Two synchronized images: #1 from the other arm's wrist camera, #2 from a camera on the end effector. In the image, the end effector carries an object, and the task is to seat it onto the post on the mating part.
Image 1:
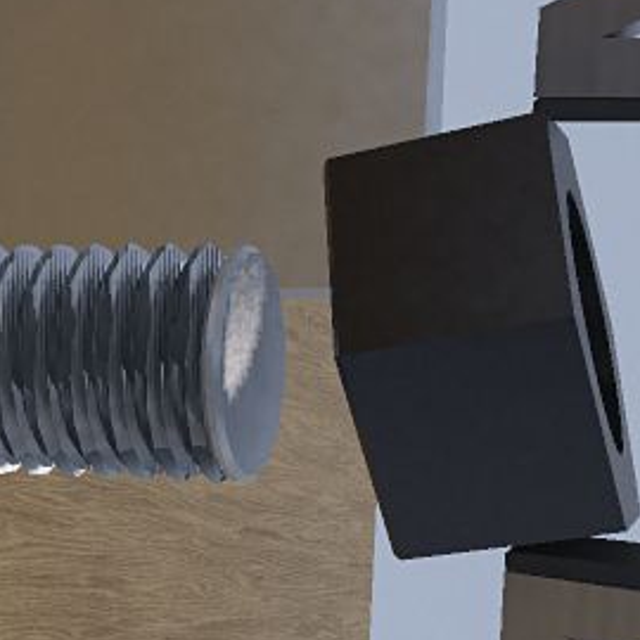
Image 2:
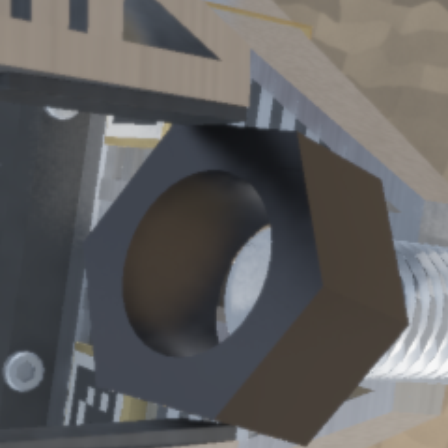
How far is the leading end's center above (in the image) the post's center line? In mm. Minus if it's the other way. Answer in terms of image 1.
0.3
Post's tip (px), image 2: (275, 299)
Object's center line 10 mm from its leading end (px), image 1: (591, 322)
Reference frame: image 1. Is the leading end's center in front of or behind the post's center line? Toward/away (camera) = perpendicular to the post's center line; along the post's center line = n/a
Behind
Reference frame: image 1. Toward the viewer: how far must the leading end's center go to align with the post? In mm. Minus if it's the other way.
5.4
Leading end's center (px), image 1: (379, 359)
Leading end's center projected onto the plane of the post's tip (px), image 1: (285, 357)
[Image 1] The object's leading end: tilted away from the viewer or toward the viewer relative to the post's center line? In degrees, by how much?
2° toward
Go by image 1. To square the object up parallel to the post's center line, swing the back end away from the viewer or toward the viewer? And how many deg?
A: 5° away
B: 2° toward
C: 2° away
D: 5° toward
B
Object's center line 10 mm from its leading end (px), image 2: (195, 263)
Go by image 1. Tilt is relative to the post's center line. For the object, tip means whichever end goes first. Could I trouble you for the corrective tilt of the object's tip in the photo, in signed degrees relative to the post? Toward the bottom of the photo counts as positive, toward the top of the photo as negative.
-11°
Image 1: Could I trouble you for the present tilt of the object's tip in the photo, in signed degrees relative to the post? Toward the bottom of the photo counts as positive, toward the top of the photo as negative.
+11°
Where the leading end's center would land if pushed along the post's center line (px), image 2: (328, 305)
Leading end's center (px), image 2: (285, 301)
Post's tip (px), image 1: (254, 363)
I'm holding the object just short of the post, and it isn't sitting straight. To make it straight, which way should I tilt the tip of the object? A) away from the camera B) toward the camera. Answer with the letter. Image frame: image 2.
B
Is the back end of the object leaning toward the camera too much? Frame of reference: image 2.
Yes
